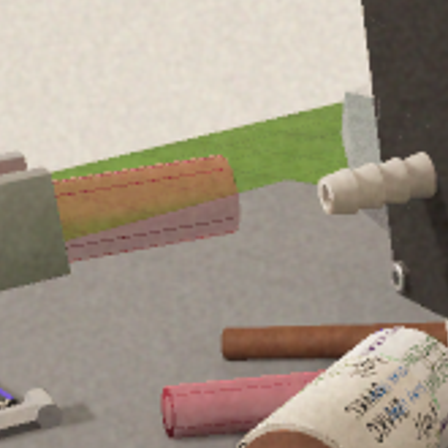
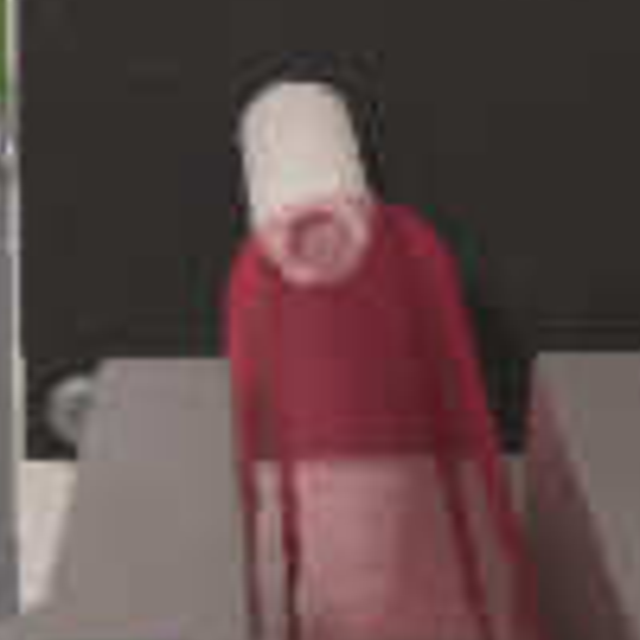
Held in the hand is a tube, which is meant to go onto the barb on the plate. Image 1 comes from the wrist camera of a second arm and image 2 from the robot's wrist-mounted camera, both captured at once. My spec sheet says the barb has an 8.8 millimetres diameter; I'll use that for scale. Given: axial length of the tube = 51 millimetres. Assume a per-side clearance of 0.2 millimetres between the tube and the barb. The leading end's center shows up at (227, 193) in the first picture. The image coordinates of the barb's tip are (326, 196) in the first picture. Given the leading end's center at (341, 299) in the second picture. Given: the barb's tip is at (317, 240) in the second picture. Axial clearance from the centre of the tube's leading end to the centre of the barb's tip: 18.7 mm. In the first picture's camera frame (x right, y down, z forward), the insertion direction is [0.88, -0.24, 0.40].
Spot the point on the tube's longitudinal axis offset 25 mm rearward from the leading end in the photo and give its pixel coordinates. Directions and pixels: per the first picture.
(90, 216)
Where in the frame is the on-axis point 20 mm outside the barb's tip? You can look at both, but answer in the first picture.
(224, 217)
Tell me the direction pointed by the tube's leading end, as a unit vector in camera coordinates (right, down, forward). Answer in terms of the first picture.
[0.90, -0.21, 0.38]
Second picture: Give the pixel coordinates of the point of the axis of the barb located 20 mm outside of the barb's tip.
(342, 369)
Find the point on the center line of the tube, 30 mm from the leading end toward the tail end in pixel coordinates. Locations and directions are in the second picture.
(374, 535)
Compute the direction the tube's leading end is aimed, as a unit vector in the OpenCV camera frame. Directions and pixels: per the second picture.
[0.03, -0.24, 0.97]
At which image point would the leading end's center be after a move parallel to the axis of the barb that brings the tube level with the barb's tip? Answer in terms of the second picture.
(318, 185)
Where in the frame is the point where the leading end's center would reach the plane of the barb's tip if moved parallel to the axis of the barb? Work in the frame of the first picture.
(322, 174)
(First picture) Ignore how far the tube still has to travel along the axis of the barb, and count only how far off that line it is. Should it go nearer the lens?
No
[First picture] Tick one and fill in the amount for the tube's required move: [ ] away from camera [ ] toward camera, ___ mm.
Away from camera, 1 mm
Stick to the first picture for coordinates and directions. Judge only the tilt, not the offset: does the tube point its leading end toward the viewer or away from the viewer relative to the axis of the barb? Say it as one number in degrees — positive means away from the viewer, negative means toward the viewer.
-1
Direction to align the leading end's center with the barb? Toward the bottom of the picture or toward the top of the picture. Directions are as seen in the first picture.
down
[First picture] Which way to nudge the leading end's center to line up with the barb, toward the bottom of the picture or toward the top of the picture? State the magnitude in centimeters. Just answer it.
down, 0.4 cm
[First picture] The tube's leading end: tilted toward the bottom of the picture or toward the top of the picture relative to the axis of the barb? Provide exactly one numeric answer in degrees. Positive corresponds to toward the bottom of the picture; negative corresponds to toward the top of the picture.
2
